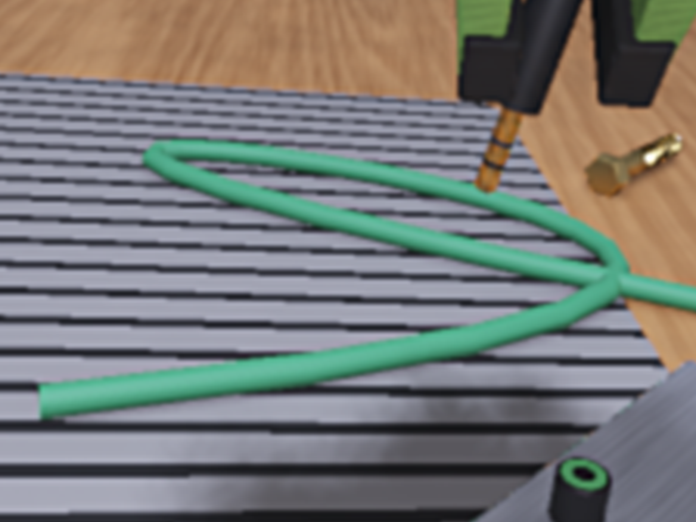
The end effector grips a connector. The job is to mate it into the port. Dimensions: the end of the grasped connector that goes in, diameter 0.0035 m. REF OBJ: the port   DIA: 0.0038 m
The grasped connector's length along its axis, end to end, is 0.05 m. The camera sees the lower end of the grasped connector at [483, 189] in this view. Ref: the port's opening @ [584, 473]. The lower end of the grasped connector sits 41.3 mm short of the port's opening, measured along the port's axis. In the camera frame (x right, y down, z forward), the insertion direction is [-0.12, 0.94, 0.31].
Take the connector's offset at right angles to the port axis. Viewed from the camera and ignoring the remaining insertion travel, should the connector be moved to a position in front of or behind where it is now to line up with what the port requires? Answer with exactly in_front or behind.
in_front
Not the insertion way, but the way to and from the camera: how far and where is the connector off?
5 mm too far from the camera
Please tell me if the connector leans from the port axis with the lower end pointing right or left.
Left
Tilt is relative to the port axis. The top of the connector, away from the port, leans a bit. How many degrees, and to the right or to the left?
11° to the right
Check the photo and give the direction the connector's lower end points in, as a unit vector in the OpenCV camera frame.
[-0.31, 0.90, 0.29]
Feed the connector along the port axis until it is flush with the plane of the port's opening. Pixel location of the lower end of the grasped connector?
[449, 427]
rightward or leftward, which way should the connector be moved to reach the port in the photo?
rightward
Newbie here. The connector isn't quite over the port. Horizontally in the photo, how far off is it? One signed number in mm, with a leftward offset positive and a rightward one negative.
+22 mm
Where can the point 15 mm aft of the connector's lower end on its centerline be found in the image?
[517, 98]
